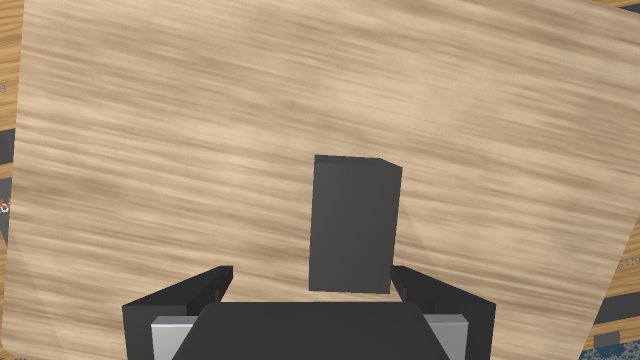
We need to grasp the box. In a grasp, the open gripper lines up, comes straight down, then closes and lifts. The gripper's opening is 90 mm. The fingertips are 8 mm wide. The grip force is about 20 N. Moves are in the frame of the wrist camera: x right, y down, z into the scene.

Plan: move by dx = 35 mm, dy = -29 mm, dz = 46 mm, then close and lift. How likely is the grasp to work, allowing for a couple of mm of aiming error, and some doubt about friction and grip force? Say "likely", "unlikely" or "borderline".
likely

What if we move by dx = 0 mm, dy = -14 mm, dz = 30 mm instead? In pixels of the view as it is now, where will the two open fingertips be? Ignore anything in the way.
(246, 236) and (379, 236)

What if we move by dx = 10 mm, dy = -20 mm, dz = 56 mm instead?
(268, 222) and (386, 222)

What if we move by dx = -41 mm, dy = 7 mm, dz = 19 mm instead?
(177, 272) and (318, 272)

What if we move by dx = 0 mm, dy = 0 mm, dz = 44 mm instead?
(251, 252) and (375, 252)
